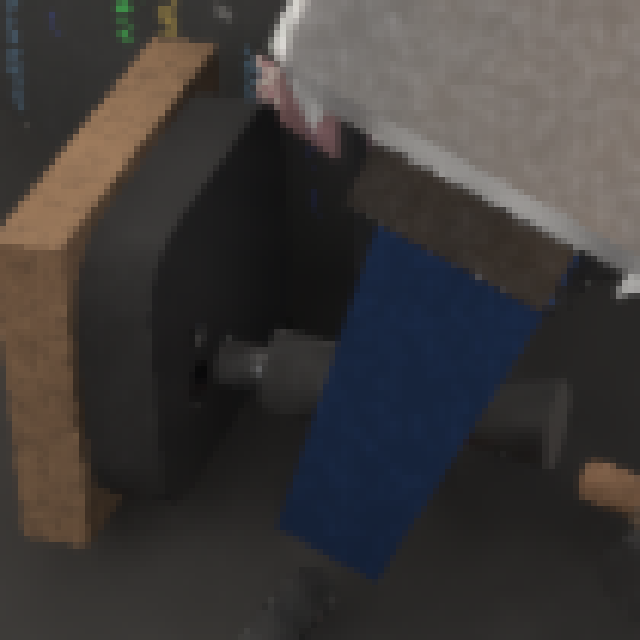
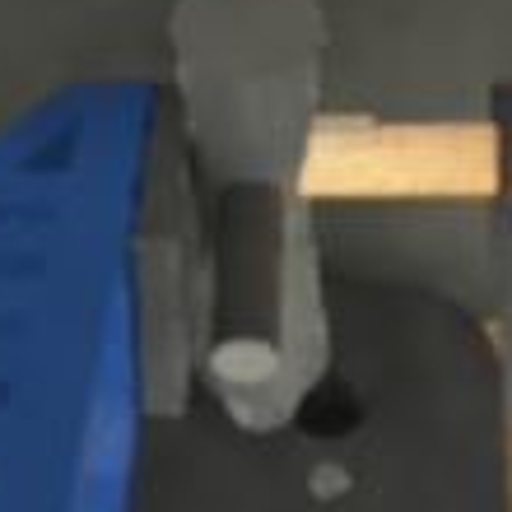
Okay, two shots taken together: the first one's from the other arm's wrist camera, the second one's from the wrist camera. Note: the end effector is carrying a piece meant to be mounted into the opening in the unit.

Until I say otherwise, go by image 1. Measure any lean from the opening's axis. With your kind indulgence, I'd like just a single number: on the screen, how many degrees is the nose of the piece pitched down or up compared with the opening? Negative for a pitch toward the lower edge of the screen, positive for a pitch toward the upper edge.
+3°
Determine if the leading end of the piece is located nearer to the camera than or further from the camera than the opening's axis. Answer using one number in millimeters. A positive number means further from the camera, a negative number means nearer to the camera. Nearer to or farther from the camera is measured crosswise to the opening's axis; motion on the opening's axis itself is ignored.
3.1
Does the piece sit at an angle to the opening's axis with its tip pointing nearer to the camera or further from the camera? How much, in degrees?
1° further
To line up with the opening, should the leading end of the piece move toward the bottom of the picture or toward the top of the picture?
Down
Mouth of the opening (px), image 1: x=198, y=384
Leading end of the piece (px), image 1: x=223, y=361
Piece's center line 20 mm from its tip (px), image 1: x=433, y=401
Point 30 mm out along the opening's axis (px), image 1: x=523, y=429
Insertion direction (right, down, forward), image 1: [-0.95, -0.14, 0.29]
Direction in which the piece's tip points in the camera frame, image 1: [-0.94, -0.20, 0.29]
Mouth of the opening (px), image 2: x=329, y=407
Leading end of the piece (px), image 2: x=262, y=403
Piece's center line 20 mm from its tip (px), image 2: x=253, y=175
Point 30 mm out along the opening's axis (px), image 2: x=303, y=67
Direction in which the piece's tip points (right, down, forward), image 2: [0.01, 0.75, 0.66]
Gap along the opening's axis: 1.0 mm
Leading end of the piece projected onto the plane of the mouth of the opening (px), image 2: x=263, y=413
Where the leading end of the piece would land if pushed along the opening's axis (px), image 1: x=212, y=359
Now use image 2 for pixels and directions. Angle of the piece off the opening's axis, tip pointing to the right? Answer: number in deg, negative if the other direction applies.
-2
